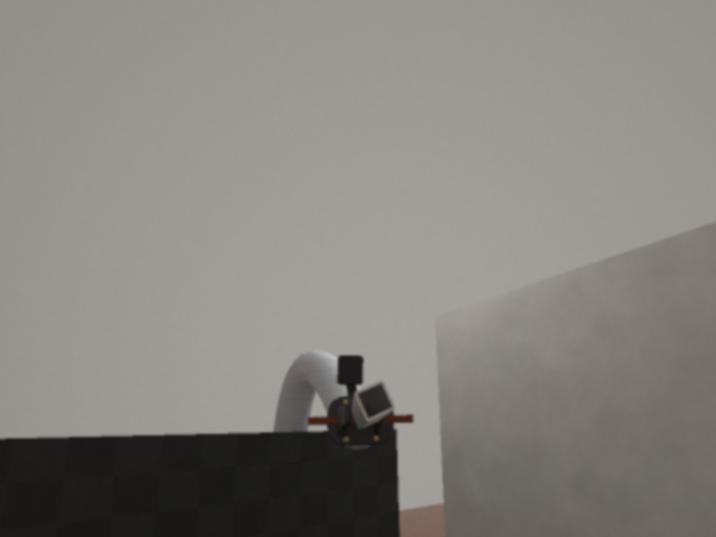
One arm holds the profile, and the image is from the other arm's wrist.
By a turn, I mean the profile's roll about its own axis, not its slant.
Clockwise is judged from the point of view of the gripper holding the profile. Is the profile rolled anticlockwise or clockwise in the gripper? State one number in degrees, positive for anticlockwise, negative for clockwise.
-23
